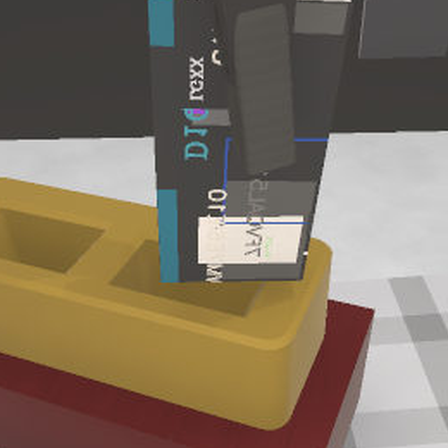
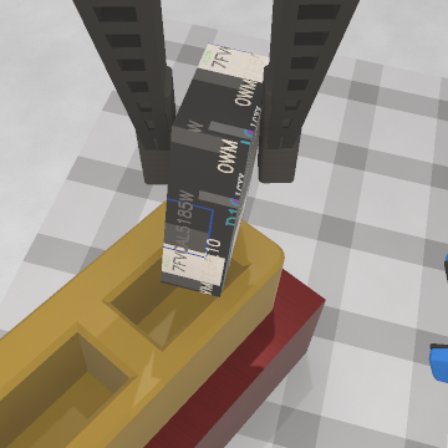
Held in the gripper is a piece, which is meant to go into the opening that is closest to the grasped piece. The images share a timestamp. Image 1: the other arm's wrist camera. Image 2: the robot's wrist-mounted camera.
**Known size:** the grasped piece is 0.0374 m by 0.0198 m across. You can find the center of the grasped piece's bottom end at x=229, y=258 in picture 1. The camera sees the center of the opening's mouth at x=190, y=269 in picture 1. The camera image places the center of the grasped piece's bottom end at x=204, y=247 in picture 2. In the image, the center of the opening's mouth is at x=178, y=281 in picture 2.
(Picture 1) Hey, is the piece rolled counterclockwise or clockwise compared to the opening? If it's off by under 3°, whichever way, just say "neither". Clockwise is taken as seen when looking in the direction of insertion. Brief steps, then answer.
Across its leading end, its midline runs from x=160, y=259 to x=296, y=257
Matched to the opening, that would run from x=167, y=239 to x=293, y=277
So it's rolled about 27° counterclockwise
Answer: counterclockwise

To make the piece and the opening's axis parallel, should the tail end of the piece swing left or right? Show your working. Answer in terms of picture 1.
Leading end at x=229, y=258
20 mm back along its center line: x=233, y=194
If it were straight, that would be at x=225, y=193
The difference has a component of 7.5 px right
At about 4.01 px/mm, that's 7.5 / 4.01 = 1.9 mm
Its tail end leans asin(1.9 / 20) = 5° that way, so its leading end points left
Answer: left

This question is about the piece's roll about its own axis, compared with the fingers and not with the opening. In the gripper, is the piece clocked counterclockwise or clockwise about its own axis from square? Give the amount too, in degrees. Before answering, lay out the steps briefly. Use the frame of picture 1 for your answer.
Across its leading end, its midline runs from x=160, y=259 to x=296, y=257
Square in the fingers, that would run from x=162, y=269 to x=292, y=247
So it's rolled about 14° clockwise
Answer: clockwise, 14°

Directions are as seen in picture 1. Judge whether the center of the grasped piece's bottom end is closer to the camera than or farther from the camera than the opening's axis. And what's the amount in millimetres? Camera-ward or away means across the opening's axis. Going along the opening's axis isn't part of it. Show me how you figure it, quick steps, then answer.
Picture 1: leading end at x=229, y=258, opening at x=190, y=269
Picture 2: leading end at x=204, y=247, opening at x=178, y=281
Let g be the gap along the axis, d the offset away from picture 1's camera, and s the offset to the right in picture 1
s ≈ 11.2 mm
In picture 1 it looks 1.8 mm out along the axis: 0.79 g + 0.61 d - 0.02 s = 1.8
In picture 2 it looks 8.8 mm across the axis (right is positive): -0.96 d + 0.27 s = 8.8
Solving: g = 7.2 mm, d = -6.0 mm
Answer: closer, 6.0 mm

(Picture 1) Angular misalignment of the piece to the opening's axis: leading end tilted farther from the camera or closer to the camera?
farther

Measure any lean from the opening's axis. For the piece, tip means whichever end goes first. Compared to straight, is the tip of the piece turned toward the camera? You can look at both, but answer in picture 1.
No

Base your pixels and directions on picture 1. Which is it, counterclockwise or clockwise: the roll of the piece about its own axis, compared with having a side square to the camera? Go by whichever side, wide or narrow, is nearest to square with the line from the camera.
counterclockwise

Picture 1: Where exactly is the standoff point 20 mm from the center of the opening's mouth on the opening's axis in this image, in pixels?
x=182, y=208

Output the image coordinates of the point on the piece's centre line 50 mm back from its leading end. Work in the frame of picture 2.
x=220, y=136

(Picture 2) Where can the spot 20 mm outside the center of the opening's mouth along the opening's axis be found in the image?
x=178, y=248

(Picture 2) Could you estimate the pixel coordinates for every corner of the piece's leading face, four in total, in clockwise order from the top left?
x=190, y=201, x=243, y=215, x=220, y=297, x=160, y=282

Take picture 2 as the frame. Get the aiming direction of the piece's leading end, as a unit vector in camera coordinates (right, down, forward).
[-0.11, 0.63, 0.77]

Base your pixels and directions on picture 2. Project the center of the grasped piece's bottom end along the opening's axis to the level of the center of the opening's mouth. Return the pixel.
x=203, y=258

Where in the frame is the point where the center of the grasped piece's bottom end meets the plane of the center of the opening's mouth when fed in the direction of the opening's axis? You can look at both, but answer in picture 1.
x=230, y=279

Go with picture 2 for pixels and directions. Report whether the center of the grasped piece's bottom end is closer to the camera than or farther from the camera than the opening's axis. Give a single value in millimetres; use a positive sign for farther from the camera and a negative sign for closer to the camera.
9.5

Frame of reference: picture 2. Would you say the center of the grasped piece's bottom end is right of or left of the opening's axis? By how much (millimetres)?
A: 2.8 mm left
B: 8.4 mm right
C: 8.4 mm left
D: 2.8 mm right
B

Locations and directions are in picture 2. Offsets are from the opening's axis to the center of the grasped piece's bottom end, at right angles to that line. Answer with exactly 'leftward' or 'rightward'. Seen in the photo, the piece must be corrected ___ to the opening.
leftward
